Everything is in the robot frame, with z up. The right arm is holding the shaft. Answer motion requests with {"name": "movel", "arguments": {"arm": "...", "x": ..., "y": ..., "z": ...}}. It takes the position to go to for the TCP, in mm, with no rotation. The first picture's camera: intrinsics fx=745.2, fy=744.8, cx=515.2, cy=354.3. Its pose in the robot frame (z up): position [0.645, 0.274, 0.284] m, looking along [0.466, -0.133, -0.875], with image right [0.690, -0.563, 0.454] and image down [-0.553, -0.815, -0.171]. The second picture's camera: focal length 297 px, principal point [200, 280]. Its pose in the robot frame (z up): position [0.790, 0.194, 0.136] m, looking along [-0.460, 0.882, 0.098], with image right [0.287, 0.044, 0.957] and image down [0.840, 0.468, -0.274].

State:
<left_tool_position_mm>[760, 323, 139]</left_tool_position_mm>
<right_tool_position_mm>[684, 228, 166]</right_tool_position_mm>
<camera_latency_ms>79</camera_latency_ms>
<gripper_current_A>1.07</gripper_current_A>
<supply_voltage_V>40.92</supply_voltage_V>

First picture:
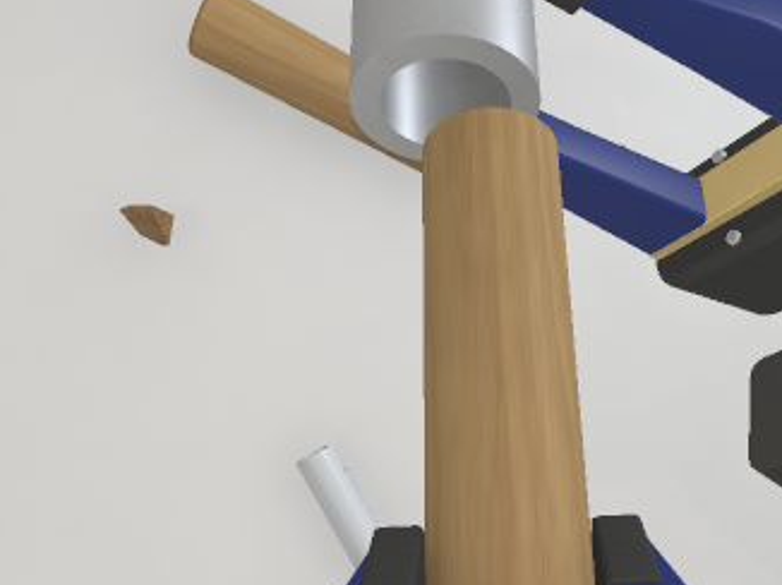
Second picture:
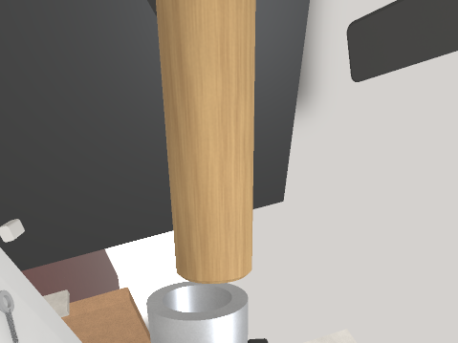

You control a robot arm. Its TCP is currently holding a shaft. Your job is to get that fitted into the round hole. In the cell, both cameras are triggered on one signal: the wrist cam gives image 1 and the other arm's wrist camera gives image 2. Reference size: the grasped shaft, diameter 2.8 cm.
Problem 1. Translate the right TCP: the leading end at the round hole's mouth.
{"name": "movel", "arguments": {"arm": "right", "x": 686, "y": 241, "z": 158}}
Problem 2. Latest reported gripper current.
1.07 A
